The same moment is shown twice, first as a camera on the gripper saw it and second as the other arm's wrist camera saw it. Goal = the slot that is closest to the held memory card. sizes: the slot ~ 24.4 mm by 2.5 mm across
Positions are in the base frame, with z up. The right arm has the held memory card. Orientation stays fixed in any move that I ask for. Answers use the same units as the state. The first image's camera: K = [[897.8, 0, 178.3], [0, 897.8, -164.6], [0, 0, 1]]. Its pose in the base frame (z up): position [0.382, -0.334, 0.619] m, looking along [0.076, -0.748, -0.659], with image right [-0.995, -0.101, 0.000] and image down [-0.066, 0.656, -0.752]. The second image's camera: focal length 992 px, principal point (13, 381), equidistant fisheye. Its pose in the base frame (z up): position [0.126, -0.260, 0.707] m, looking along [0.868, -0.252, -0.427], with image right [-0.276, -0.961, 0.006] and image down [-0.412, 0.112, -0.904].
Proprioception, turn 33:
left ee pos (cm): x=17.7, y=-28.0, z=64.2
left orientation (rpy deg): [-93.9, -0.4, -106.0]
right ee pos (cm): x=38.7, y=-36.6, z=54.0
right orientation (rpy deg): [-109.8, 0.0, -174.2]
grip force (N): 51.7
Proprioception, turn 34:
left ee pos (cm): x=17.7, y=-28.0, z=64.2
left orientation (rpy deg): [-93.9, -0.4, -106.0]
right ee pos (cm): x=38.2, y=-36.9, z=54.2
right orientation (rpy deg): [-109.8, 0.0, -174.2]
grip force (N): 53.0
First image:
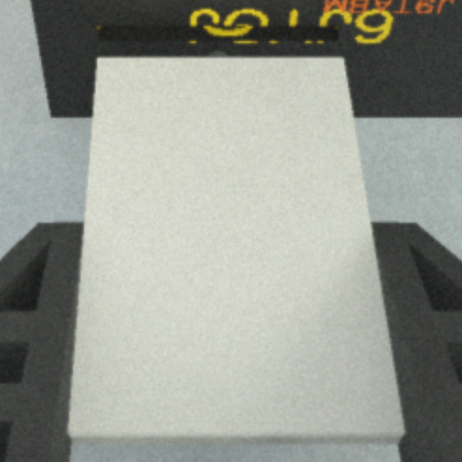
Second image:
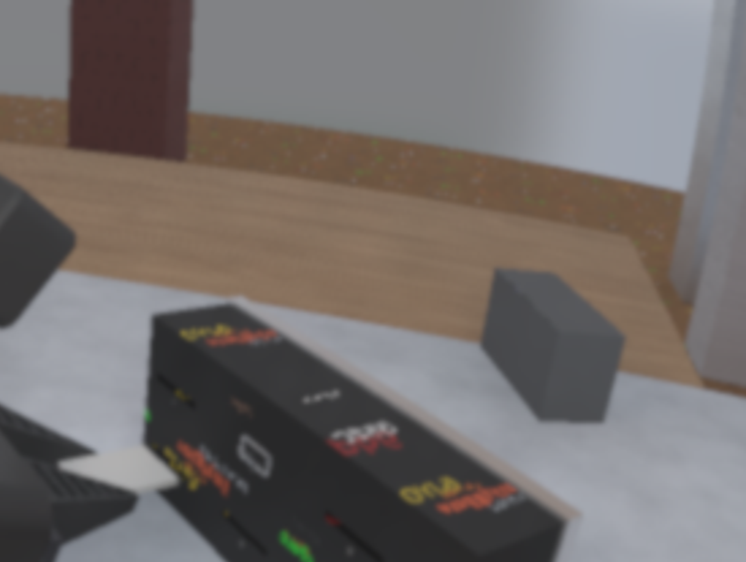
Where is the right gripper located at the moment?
x=38.2, y=-36.9, z=54.2
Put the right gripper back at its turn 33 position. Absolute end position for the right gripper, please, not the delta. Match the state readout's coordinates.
x=38.7, y=-36.6, z=54.0
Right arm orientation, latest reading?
[-109.8, 0.0, -174.2]
